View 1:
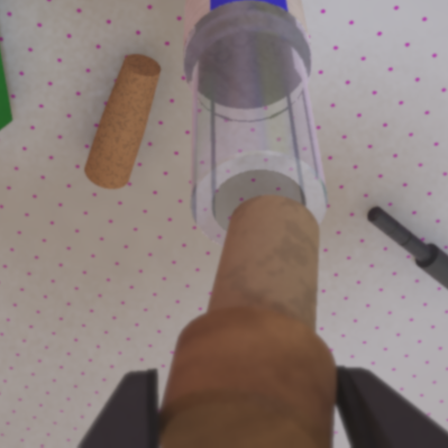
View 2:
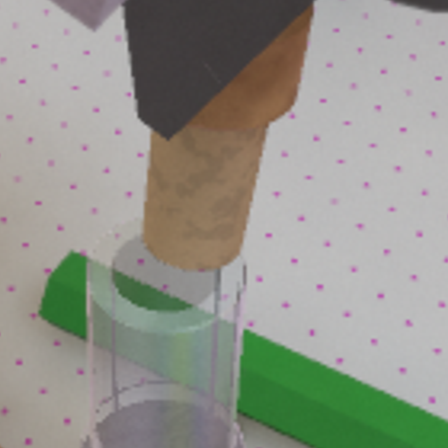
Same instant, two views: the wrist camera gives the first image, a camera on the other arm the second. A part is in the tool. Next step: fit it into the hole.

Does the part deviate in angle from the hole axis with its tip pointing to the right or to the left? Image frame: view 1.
Right
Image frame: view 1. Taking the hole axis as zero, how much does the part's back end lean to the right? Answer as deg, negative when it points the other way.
-9
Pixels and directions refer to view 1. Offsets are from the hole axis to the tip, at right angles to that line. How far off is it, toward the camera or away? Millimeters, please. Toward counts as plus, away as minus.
+4 mm
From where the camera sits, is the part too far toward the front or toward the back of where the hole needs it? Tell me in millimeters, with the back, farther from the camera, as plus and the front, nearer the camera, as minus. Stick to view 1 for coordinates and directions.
-4 mm
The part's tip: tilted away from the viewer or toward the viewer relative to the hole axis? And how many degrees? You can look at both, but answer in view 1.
Away, 2°
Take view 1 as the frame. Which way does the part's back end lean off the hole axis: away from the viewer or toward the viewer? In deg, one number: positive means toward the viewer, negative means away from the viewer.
2
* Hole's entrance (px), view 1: (258, 206)
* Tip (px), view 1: (274, 229)
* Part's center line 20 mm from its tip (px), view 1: (257, 344)
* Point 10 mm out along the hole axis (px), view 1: (262, 254)
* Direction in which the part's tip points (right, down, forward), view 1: [0.21, -0.56, 0.80]
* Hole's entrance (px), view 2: (166, 270)
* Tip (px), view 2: (192, 238)
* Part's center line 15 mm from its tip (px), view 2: (207, 137)
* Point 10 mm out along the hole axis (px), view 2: (167, 215)
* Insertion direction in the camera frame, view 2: [0.02, 0.64, 0.77]
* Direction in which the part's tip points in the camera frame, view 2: [-0.08, 0.74, 0.67]
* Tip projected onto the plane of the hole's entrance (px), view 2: (190, 291)
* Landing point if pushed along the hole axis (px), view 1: (269, 183)
